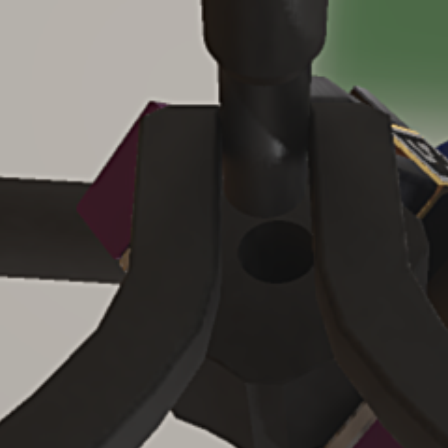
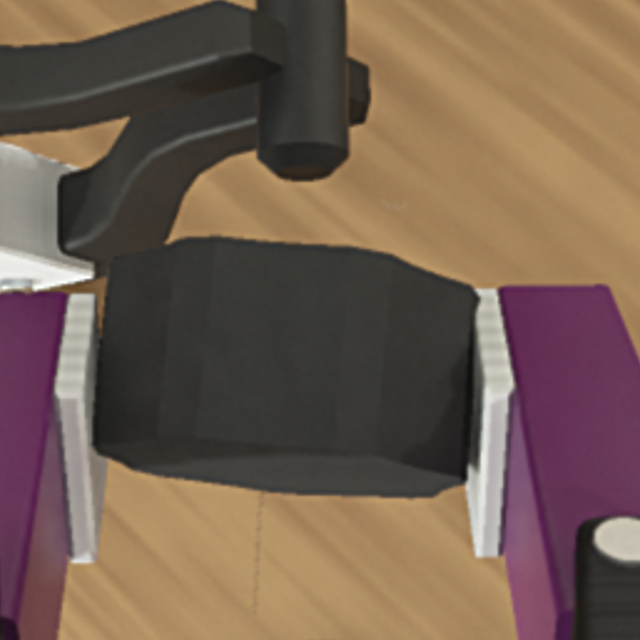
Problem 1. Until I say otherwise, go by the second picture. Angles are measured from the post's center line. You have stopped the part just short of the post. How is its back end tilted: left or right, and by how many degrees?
Left, 6°

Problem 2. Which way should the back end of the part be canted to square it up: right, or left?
It should be canted right.

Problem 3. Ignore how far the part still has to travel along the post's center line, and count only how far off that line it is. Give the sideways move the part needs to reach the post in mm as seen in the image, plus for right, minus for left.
+1 mm

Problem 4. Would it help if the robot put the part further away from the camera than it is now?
Yes

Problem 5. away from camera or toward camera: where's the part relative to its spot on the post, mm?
toward camera, 1 mm
